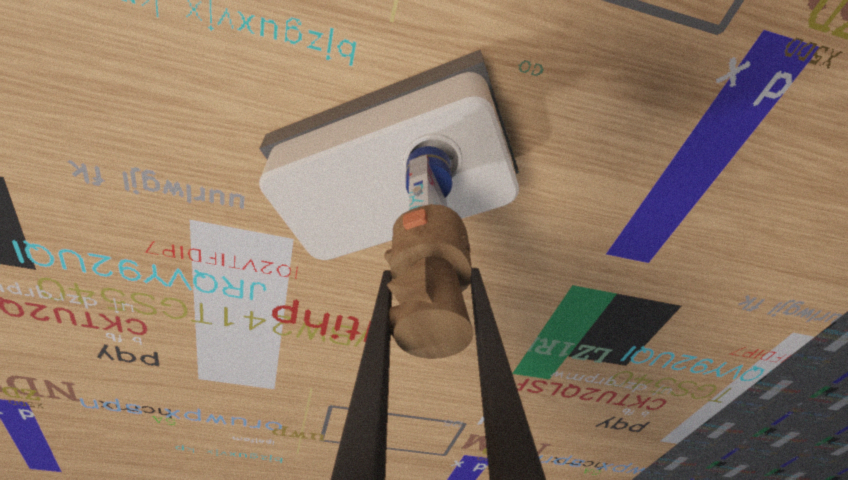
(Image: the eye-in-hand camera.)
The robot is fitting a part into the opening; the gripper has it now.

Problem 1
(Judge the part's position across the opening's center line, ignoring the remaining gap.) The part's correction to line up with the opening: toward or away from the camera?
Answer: Toward

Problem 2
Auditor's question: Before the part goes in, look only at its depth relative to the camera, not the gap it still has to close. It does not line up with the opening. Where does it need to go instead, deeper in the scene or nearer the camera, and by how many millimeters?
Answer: Nearer the camera, 1 mm

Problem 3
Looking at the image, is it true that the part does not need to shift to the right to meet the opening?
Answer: No

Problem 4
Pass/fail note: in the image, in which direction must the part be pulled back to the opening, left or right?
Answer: Right
